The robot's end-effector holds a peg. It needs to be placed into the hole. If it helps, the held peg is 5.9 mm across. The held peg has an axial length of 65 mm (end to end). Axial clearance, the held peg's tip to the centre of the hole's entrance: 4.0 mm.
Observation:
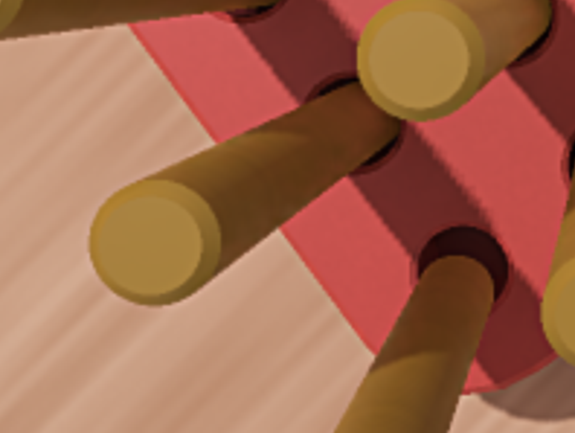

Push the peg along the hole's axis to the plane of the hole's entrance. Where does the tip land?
[462, 279]
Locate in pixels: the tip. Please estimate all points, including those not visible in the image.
[456, 290]
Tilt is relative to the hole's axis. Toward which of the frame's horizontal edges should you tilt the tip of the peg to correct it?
Toward the bottom edge
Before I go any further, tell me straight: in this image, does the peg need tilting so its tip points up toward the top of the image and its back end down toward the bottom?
No
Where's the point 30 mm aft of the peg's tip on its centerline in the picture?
[399, 417]
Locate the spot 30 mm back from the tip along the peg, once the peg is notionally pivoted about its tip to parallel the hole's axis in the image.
[399, 403]
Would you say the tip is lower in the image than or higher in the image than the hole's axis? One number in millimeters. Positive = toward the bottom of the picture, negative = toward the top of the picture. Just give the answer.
0.6
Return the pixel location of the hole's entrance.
[462, 271]
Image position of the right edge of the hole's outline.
[508, 270]
